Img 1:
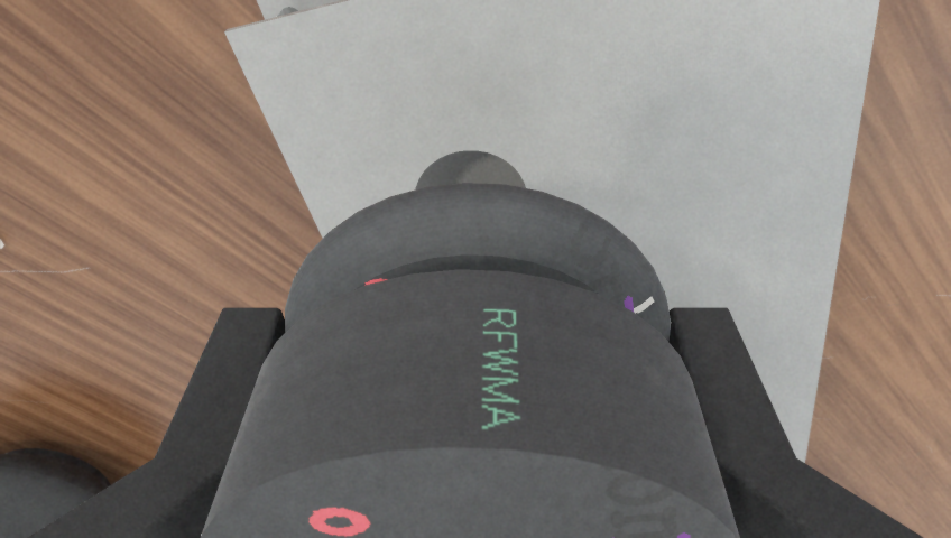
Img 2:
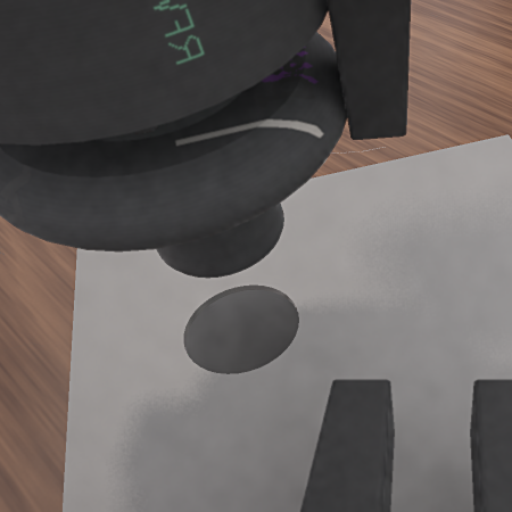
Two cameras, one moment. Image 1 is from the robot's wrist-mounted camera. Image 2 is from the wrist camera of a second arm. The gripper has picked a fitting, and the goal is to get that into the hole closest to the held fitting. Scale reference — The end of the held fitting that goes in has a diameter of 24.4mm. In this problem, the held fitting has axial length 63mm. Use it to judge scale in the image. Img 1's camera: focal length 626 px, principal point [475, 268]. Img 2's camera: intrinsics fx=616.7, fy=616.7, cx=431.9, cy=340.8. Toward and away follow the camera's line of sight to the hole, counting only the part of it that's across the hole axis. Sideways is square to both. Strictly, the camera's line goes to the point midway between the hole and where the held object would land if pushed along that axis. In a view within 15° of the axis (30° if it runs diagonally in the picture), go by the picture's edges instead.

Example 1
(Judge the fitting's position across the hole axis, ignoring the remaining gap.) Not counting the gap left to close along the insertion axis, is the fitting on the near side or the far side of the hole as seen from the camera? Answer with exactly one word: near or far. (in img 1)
near
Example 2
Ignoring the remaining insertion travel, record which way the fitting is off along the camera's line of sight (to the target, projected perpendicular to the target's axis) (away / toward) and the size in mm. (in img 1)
Toward, 5.7 mm
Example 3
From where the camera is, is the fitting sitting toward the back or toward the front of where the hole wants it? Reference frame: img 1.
front
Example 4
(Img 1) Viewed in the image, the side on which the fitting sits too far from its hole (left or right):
Right
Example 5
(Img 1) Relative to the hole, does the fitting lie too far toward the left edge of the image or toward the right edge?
It lies too far toward the right edge.
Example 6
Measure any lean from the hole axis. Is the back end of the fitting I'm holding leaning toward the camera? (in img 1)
No.
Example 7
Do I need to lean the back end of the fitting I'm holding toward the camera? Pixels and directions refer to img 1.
Yes.
